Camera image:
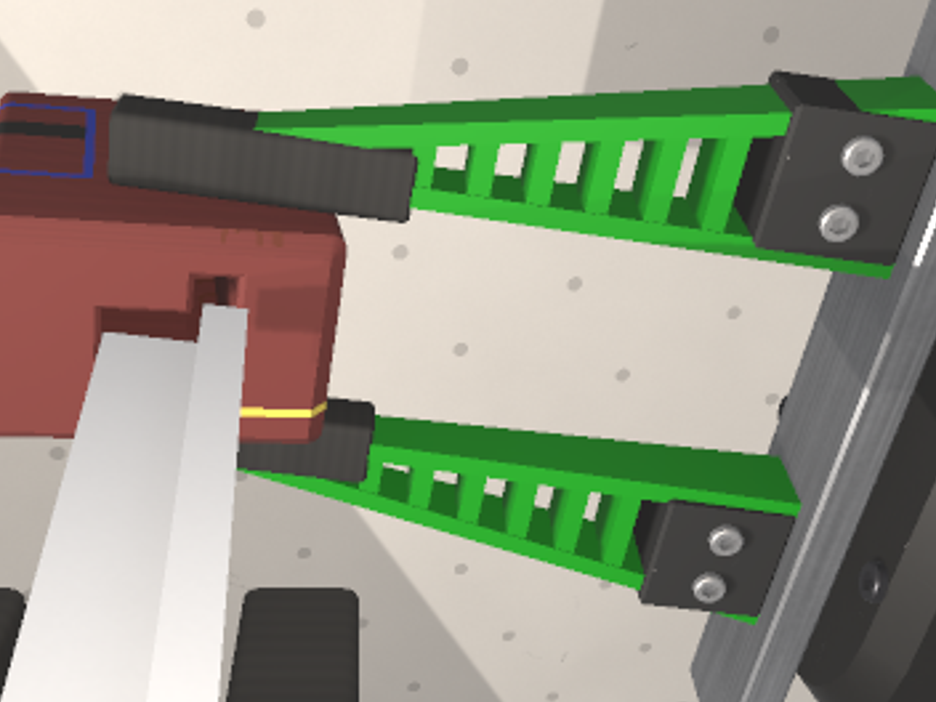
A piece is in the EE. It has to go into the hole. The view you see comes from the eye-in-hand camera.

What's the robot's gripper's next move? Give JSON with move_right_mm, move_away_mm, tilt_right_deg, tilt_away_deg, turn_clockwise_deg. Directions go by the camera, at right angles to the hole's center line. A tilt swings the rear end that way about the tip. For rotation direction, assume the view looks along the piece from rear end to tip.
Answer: {"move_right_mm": -0.2, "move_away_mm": 2.0, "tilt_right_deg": 7, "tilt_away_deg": 2, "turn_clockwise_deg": -1}
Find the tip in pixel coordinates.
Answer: [172, 361]
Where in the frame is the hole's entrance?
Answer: [168, 336]
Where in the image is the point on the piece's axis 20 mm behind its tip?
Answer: [153, 466]
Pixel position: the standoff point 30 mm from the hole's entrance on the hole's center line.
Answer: [177, 496]
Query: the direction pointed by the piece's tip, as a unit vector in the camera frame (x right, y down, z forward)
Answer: [-0.06, -0.51, 0.86]
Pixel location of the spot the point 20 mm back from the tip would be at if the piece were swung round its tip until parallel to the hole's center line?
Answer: [179, 472]
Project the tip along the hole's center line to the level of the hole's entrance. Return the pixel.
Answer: [169, 320]
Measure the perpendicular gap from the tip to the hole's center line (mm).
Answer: 2
